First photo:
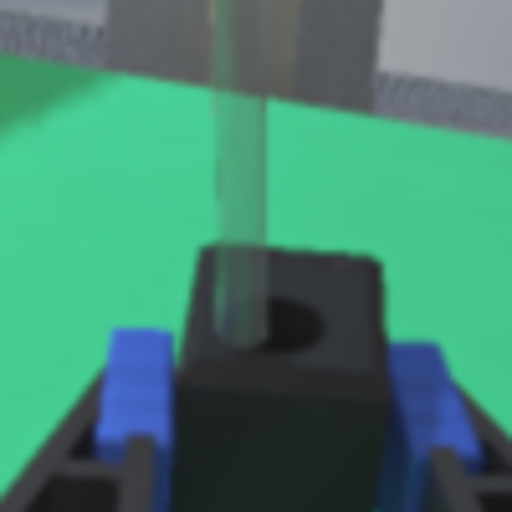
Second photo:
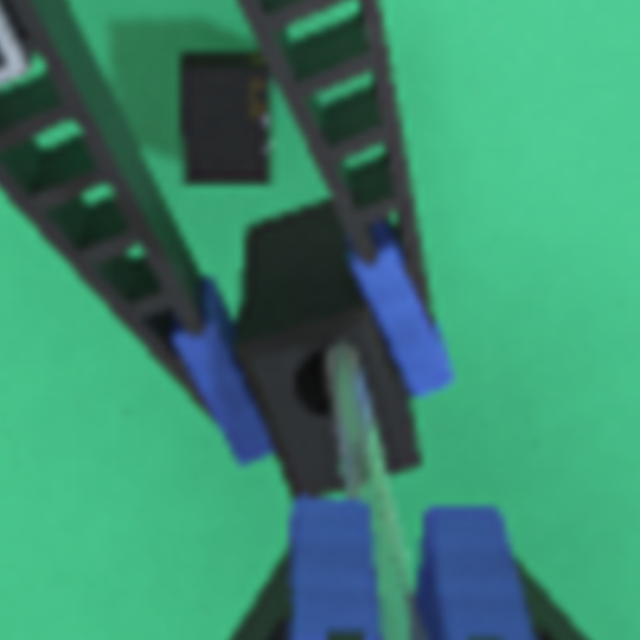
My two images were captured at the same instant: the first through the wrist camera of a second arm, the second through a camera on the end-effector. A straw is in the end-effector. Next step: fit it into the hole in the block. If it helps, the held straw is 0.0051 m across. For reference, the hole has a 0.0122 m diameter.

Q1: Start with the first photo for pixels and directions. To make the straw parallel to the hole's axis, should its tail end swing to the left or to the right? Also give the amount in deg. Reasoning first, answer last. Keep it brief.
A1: Leading end at (242, 332)
30 mm back along its center line: (239, 91)
If it were straight, that would be at (262, 71)
The difference has a component of 20.7 px to the left
At about 10.35 px/mm, that's 20.7 / 10.35 = 2.0 mm
Its tail end leans asin(2.0 / 30) = 4° that way, so its leading end points to the right
Answer: 4° right
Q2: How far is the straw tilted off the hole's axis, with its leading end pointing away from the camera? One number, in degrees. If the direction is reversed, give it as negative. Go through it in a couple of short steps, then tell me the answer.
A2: Leading end at (242, 332)
30 mm back along its center line: (239, 91)
If it were straight, that would be at (262, 71)
The difference has a component of 17.5 px nearer to the camera
At about 3.81 px/mm, that's 17.5 / 3.81 = 4.6 mm
Its tail end leans asin(4.6 / 30) = 9° that way, so its leading end points further from the camera
Answer: 9
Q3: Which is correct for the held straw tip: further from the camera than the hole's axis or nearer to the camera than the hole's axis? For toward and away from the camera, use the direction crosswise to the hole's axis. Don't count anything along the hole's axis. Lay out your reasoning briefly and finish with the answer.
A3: The first photo: leading end at (242, 332), hole at (272, 324)
The second photo: leading end at (341, 359), hole at (330, 383)
Let g be the gap along the axis, d the offset away from the first photo's camera, and s the offset to the right in the first photo
s ≈ -3.2 mm
In the first photo it looks -1.2 mm out along the axis: 0.85 g + 0.52 d + 0.01 s = -1.2
In the second photo it looks -3.8 mm out along the axis: 0.38 g + 0.89 d + 0.25 s = -3.8
Solving: g = 0.9 mm, d = -3.8 mm
Answer: nearer
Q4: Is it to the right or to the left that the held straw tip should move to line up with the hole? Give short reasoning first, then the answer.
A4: Leading end at (242, 332), hole at (272, 324)
Gap along the axis ≈ 1.0 mm
Pushed straight in, it lands at (241, 340)
Its miss has a component of 29.3 px to the left
Scale that way ≈ 9.23 px/mm
Offset = 29.3 / 9.23 = 3.2 mm
Answer: right
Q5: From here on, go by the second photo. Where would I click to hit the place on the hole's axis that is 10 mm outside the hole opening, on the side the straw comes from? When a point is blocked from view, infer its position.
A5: (331, 407)
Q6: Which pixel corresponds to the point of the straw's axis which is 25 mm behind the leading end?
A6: (348, 393)
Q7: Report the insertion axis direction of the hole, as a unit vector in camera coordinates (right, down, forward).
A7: [0.06, -0.23, 0.97]
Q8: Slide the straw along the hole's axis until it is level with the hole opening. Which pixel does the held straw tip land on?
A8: (341, 357)
